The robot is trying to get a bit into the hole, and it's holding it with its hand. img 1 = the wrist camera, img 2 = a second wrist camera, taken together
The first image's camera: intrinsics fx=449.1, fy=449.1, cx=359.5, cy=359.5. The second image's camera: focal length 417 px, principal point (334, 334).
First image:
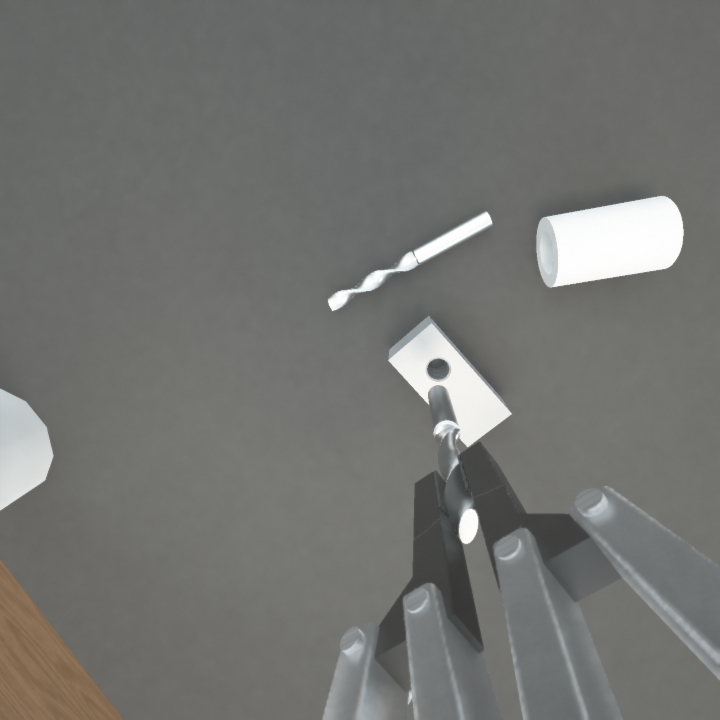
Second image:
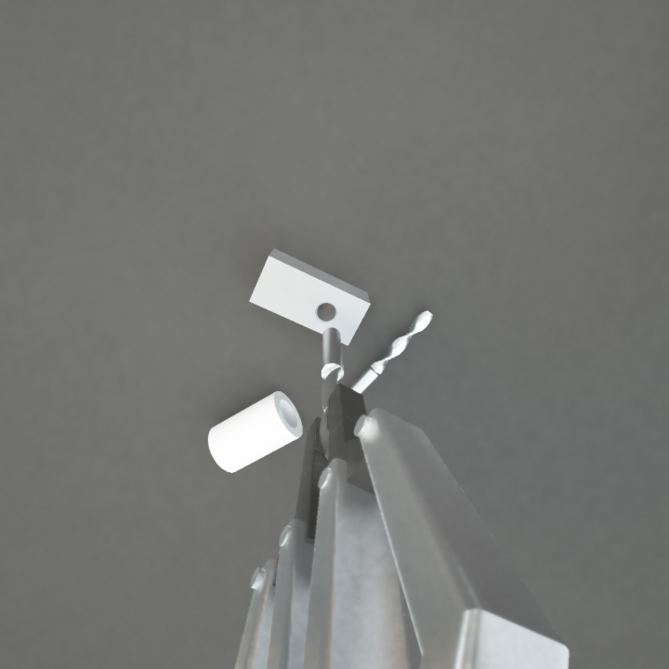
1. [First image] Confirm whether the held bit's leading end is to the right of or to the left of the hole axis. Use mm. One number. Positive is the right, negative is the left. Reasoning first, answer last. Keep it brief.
Leading end at (438, 394), hole at (438, 369)
Gap along the axis ≈ 38.7 mm
Pushed straight in, it lands at (432, 369)
Its miss has a component of 6.0 px to the left
Scale that way ≈ 2.02 px/mm
Offset = 6.0 / 2.02 = 3.0 mm
=> -3.0
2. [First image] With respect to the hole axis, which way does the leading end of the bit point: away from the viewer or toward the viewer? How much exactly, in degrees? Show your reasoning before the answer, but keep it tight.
If it were straight, the bit would be seen about 19° from end-on
It's seen about 19° from end-on
Its back end leans 19 - 19 = 0°
=> 0 degrees
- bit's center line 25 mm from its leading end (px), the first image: (443, 415)
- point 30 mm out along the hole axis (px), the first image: (443, 388)
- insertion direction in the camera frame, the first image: [0.09, -0.25, 0.96]
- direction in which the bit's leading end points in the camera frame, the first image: [0.10, -0.24, 0.97]
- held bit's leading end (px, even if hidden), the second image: (331, 335)
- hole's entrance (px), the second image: (326, 312)
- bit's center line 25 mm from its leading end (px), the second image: (332, 356)
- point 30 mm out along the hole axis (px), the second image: (325, 331)
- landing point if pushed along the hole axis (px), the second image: (331, 310)
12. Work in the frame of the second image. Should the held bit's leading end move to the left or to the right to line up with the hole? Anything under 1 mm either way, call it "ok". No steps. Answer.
left
